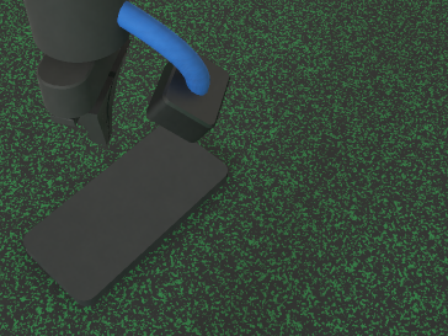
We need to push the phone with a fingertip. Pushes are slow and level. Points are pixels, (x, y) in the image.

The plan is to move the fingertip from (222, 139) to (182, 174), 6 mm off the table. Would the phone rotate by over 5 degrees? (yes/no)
no
